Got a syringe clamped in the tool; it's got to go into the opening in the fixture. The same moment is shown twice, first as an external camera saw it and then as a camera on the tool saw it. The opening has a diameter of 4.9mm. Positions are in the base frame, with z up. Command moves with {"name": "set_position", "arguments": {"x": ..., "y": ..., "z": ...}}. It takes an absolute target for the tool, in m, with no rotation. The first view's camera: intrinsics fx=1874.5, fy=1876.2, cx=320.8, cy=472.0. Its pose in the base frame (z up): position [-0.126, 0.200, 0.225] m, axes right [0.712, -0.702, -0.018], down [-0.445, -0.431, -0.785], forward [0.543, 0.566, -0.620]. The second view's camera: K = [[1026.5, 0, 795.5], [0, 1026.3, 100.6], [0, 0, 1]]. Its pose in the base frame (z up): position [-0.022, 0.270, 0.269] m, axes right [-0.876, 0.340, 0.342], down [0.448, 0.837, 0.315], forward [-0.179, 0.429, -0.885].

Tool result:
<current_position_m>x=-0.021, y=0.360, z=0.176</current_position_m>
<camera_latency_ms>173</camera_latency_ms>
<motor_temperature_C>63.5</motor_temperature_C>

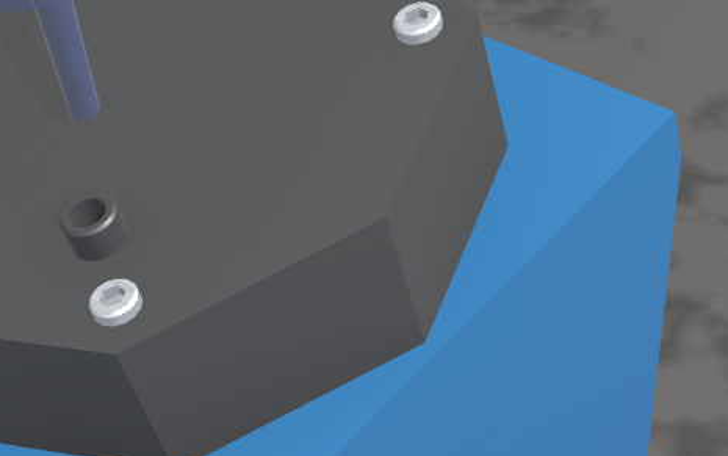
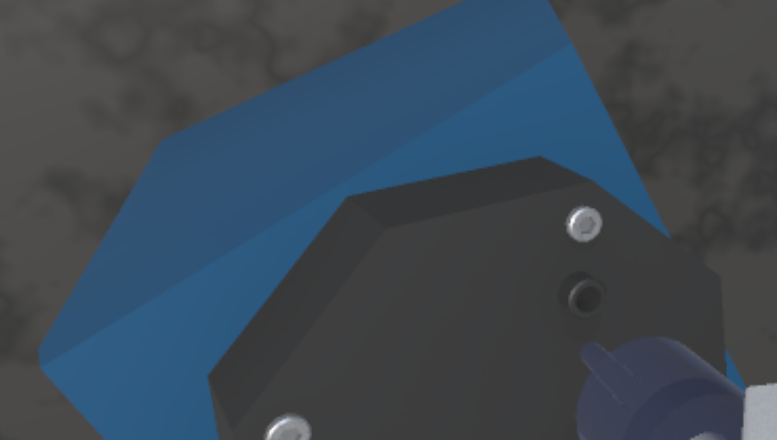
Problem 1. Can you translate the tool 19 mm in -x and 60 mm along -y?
{"name": "set_position", "arguments": {"x": -0.040, "y": 0.300, "z": 0.176}}
